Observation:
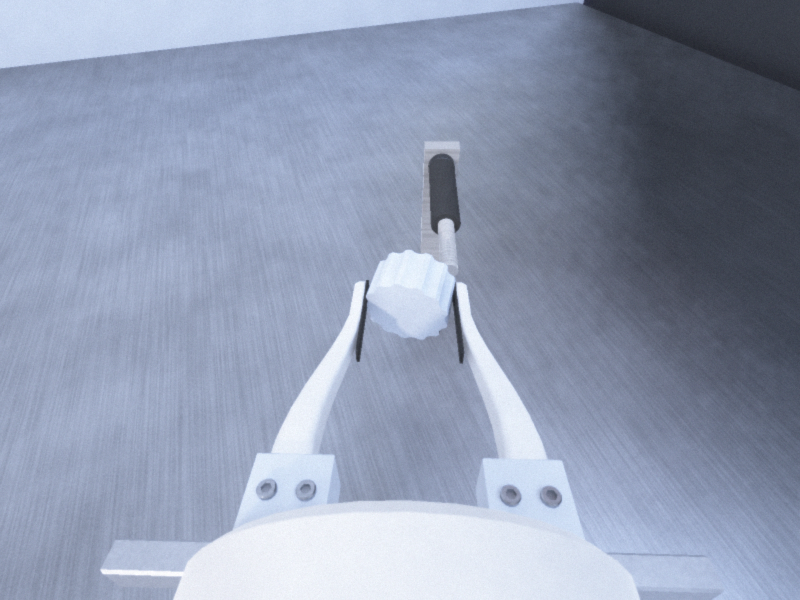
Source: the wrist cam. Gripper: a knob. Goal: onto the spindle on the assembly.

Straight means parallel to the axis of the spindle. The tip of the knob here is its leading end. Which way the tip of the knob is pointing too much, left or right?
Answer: It points too much to the right.
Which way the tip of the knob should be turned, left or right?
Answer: It should be turned to the left.
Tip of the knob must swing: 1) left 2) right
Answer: 1
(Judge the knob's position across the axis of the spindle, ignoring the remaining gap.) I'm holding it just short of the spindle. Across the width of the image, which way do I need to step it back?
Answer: To the right.
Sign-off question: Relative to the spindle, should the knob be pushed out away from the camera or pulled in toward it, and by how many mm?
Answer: Out away from the camera, 1.5 mm
